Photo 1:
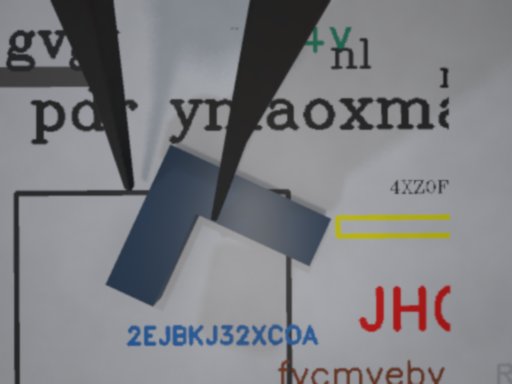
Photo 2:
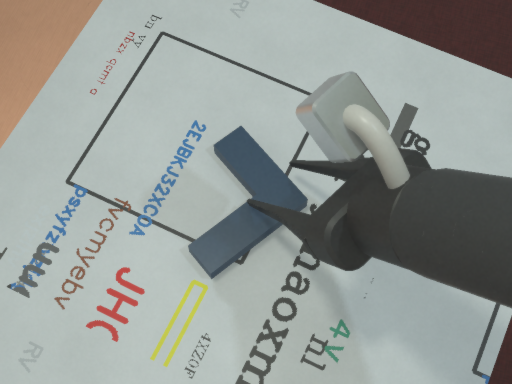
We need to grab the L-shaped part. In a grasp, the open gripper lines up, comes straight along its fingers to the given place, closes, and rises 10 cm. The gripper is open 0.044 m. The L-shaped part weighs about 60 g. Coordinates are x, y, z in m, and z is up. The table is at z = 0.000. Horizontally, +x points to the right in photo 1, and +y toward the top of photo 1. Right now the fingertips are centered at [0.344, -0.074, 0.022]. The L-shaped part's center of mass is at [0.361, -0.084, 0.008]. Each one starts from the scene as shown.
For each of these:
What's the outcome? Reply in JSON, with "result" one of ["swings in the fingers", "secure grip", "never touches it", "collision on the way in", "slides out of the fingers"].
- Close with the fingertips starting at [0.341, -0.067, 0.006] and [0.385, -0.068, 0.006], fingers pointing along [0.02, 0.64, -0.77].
{"result": "collision on the way in"}
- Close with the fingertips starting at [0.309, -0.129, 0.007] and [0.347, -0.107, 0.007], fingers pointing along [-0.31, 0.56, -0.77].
{"result": "slides out of the fingers"}
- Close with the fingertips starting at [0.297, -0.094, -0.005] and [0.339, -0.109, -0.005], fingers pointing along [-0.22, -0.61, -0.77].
{"result": "collision on the way in"}
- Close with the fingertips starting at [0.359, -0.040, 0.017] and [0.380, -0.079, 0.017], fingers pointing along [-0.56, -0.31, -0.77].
{"result": "never touches it"}
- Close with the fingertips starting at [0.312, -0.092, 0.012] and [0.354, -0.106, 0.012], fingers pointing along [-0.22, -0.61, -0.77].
{"result": "secure grip"}
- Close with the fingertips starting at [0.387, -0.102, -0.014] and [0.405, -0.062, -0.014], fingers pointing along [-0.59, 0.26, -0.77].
{"result": "collision on the way in"}
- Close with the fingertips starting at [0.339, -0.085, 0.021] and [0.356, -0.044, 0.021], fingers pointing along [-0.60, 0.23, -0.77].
{"result": "never touches it"}
